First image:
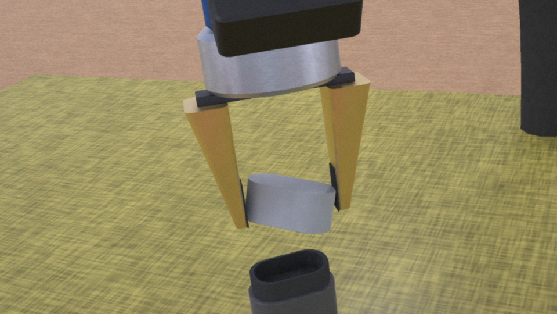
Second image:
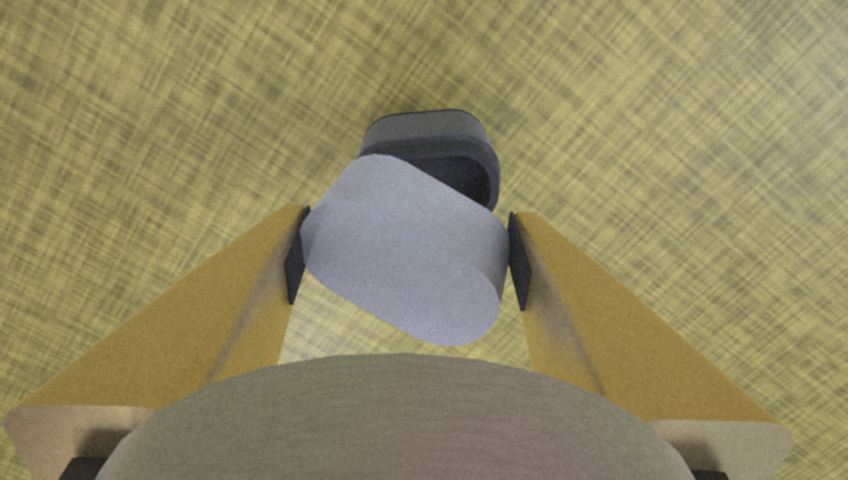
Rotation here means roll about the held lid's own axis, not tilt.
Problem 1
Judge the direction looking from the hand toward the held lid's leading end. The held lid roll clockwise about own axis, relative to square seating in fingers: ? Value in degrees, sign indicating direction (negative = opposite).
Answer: 24
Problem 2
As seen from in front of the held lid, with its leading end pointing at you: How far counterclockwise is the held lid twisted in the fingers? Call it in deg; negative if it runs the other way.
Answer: 24
